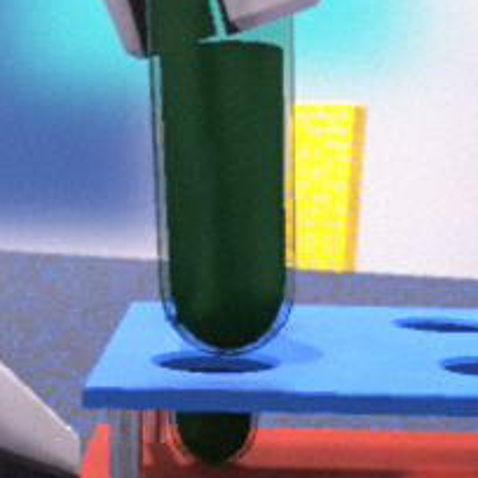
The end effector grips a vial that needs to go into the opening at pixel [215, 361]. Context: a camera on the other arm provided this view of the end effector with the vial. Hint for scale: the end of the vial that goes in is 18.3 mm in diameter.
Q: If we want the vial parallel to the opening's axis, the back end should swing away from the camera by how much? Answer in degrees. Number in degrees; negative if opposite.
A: -5
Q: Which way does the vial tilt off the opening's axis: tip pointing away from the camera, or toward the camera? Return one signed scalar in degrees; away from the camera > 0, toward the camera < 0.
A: -5
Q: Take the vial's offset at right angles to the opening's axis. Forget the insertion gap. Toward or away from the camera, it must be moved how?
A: Away from the camera
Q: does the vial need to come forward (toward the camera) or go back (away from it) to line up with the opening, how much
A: back, 21.1 mm
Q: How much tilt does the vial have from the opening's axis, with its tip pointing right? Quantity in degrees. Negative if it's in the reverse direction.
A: +3
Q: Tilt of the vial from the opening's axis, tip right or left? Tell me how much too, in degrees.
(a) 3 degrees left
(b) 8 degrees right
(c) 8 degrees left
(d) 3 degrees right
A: d
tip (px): [229, 355]
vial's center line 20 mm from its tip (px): [225, 198]
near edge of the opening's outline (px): [215, 372]
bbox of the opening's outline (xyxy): [156, 350, 275, 372]
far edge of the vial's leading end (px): [229, 354]
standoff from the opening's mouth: 4.6 mm
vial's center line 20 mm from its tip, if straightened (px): [233, 198]
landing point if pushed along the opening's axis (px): [228, 389]
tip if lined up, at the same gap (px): [216, 331]
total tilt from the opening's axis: 6 degrees
